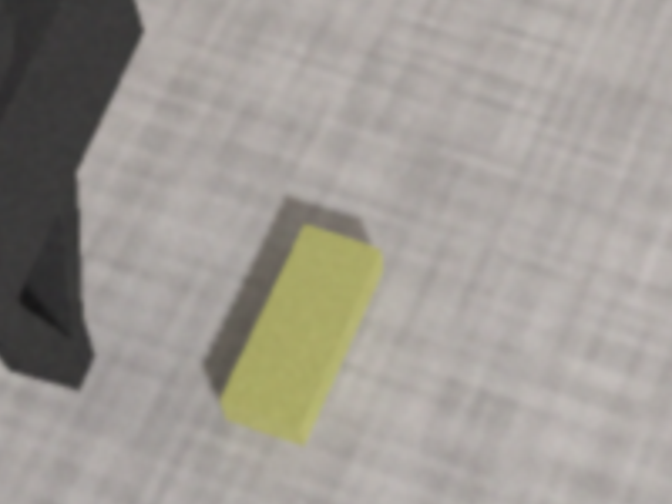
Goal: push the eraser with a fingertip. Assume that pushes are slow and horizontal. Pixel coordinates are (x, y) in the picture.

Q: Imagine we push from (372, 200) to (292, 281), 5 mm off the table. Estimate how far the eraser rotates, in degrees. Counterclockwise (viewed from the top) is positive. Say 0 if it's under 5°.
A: 8
